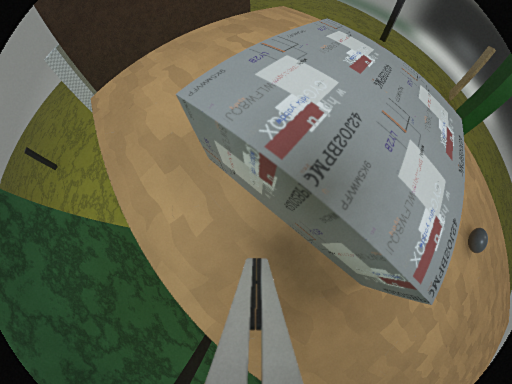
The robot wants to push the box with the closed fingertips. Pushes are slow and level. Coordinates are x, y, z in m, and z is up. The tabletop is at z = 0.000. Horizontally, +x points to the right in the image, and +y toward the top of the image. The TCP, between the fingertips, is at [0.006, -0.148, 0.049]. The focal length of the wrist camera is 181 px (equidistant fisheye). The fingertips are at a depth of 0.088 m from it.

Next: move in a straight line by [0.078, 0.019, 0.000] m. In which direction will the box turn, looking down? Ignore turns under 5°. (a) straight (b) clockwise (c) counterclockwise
c

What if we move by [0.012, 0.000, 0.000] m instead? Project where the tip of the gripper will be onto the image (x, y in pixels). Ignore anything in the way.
[280, 261]
